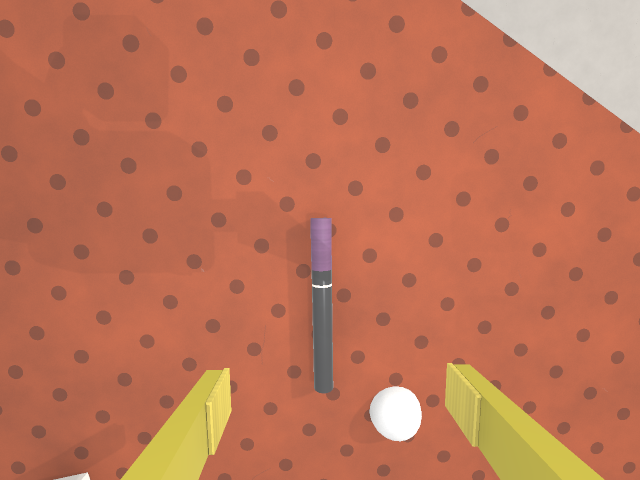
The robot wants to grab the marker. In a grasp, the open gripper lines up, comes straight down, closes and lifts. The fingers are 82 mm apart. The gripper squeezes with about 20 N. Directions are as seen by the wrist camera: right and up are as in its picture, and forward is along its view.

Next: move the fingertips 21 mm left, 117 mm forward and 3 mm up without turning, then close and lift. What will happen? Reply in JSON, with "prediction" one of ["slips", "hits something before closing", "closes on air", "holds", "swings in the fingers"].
{"prediction": "holds"}

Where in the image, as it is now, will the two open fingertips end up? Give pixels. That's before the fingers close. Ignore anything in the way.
(250, 306) and (353, 305)
